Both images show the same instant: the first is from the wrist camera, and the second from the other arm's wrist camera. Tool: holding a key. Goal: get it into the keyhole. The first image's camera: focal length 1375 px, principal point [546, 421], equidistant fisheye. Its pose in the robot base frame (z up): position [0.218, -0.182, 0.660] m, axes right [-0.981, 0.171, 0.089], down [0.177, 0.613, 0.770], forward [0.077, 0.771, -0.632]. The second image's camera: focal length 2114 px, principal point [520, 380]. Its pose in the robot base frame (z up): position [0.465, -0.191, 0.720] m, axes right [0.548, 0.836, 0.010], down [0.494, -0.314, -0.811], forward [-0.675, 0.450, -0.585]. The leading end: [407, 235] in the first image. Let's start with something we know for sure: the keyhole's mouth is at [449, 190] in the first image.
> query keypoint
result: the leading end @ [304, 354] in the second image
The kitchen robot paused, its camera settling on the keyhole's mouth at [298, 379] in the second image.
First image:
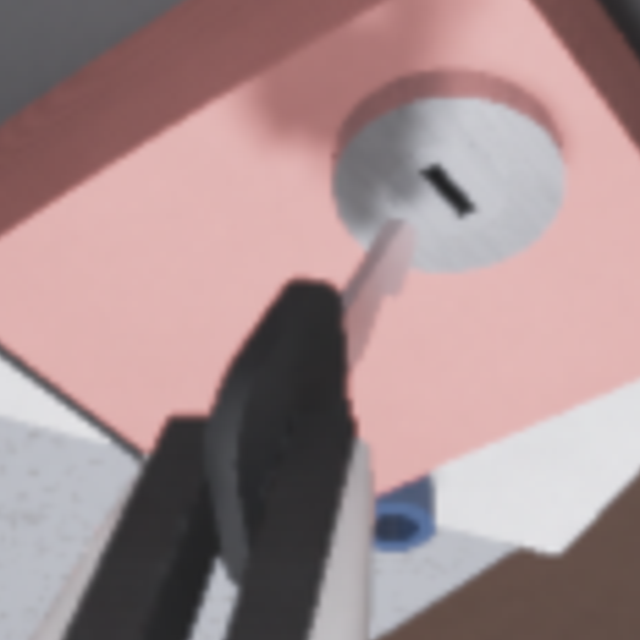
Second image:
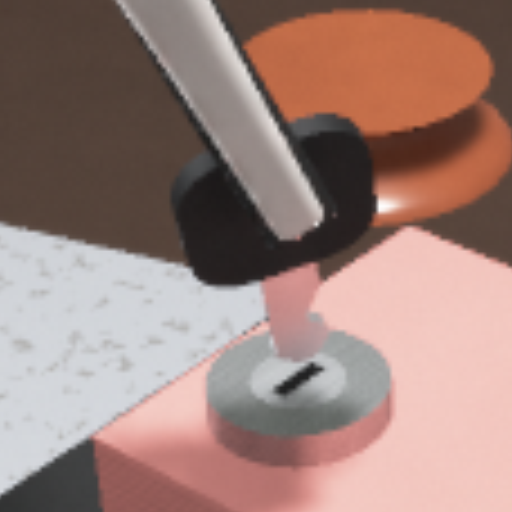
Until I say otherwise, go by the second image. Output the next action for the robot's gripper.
Swing the key's tail end 4 degrees right and 22 degrees away from the camera, pivoting on its leading end. Twist it 31 degrees counterclockwise, as seen from its tail end. Move the key 1.1 mm left and 4.9 mm away from the camera. Then push it straight in.
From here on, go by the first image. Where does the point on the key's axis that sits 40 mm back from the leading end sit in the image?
[267, 464]
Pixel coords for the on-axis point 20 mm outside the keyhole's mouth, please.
[456, 311]
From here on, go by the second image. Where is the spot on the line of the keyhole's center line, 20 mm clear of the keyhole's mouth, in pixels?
[291, 264]
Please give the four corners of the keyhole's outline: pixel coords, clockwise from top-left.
[270, 390], [311, 362], [325, 368], [284, 397]
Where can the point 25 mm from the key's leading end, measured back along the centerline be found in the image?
[285, 252]
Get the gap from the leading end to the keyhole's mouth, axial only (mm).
7.8 mm
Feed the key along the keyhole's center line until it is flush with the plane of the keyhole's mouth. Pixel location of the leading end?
[307, 398]
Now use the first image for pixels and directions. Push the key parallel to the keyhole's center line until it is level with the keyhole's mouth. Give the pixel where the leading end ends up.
[406, 191]
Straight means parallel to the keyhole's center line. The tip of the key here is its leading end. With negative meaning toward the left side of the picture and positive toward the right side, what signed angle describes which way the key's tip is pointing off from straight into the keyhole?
+20°
